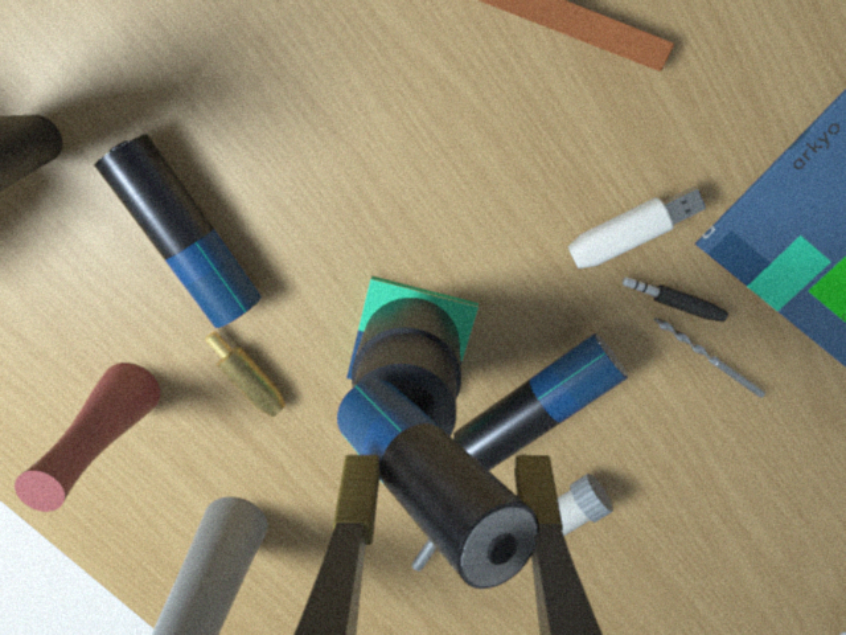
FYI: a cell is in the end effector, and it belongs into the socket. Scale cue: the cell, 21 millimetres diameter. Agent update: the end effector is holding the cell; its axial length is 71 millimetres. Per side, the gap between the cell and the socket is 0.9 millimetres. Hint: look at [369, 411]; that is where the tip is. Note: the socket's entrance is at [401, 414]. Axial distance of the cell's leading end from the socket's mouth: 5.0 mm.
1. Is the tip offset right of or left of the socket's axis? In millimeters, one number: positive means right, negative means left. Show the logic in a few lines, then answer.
Tip at [369, 411], socket at [401, 414]
Gap along the axis ≈ 5.0 mm
Pushed straight in, it lands at [371, 403]
Its miss has a component of 31.9 px left
Scale that way ≈ 3.27 px/mm
Offset = 31.9 / 3.27 = 9.8 mm
=> -9.8

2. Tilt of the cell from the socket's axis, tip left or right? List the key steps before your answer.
Tip at [369, 411]
50 mm back along its center line: [453, 498]
If it were straight, that would be at [346, 512]
The difference has a component of 103.8 px right
At about 4.28 px/mm, that's 103.8 / 4.28 = 24.3 mm
Its rear end leans asin(24.3 / 50) = 29° that way, so its tip points left
=> left

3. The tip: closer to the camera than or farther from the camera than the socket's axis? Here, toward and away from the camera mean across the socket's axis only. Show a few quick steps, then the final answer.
Tip at [369, 411], socket at [401, 414]
Gap along the axis ≈ 5.0 mm
Pushed straight in, it lands at [371, 403]
Its miss has a component of 5.0 px closer to the camera
Scale that way ≈ 2.93 px/mm
Offset = 5.0 / 2.93 = 1.7 mm
=> closer
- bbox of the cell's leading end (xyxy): [336, 378, 400, 443]
